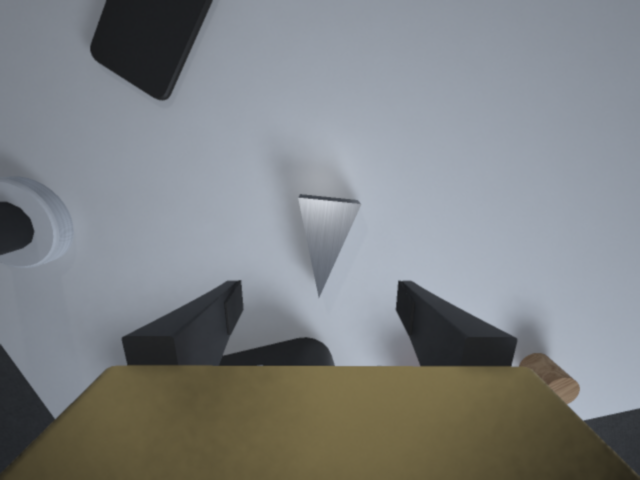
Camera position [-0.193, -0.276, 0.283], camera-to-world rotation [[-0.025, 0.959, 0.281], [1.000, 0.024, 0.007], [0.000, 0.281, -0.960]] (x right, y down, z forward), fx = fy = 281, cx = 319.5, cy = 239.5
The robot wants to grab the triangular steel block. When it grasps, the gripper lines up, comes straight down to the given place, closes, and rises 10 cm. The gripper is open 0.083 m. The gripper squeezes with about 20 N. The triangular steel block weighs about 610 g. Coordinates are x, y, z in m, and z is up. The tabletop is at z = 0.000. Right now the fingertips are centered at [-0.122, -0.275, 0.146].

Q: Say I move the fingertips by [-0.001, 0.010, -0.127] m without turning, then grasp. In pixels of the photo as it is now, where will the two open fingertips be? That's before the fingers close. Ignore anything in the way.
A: [287, 233] and [373, 233]

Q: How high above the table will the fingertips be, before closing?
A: 0.019 m

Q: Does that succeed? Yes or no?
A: Yes
